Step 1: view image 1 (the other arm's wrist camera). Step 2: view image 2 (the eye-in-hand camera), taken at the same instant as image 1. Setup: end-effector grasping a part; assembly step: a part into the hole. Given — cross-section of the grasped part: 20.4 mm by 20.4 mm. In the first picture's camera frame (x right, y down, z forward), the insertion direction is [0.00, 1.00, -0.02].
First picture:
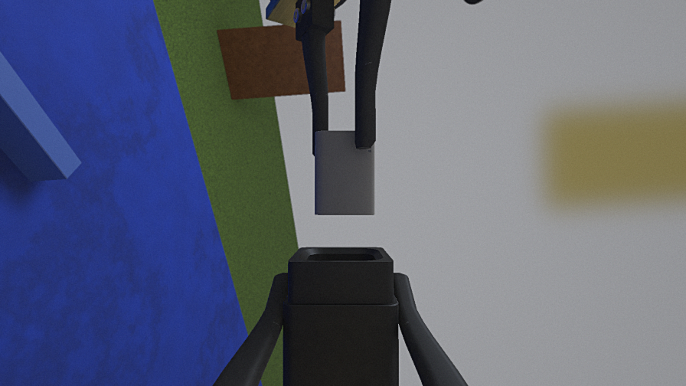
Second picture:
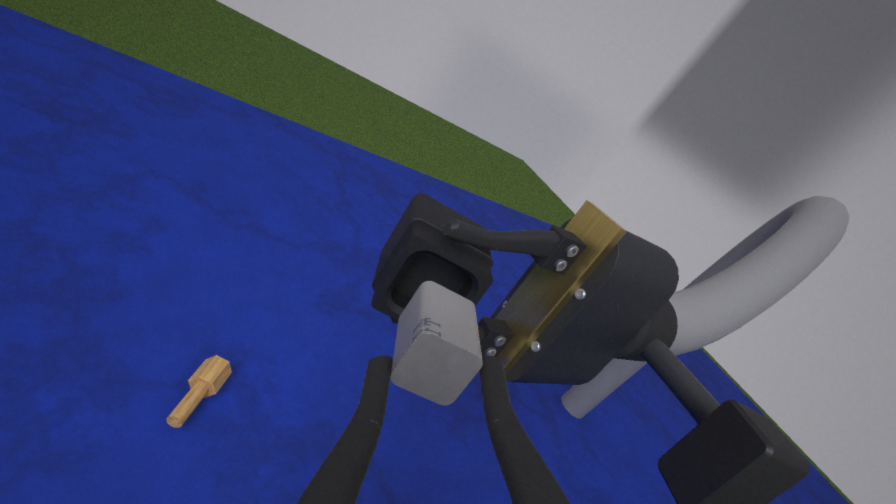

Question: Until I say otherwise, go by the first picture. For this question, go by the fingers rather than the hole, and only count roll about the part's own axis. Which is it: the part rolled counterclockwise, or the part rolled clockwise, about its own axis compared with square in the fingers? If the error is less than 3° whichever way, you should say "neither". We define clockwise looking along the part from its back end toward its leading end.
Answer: Clockwise
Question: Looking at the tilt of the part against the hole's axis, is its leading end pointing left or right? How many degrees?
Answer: 0°
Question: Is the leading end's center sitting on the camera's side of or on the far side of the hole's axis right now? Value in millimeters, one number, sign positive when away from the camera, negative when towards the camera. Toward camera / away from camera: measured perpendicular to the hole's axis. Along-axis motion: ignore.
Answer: -1.5
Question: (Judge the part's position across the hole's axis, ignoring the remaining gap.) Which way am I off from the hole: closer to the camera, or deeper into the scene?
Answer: Closer to the camera.
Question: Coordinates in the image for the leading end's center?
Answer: [344, 213]
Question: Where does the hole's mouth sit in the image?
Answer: [341, 253]
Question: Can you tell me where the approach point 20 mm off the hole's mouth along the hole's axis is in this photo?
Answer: [341, 198]
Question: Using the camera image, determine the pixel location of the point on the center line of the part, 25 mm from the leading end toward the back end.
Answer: [344, 144]
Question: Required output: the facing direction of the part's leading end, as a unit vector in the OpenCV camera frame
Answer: [0.00, 1.00, -0.02]
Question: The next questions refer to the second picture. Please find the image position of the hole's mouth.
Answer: [431, 292]
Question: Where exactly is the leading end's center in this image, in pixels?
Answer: [436, 314]
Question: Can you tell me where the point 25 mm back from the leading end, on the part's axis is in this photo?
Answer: [436, 363]
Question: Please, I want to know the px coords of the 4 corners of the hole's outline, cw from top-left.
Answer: [418, 250], [478, 282], [443, 331], [385, 302]
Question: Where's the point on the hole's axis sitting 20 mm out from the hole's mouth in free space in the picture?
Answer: [430, 324]
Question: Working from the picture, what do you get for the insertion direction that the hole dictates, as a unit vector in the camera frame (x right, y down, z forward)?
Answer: [-0.02, -0.43, 0.90]
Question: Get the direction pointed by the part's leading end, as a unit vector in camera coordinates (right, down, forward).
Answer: [-0.02, -0.43, 0.90]
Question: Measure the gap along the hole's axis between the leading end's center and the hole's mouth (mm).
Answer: 14.4 mm
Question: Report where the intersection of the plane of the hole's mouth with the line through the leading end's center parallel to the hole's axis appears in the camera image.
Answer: [436, 291]
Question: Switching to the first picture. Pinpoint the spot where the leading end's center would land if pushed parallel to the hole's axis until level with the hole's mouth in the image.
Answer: [344, 254]
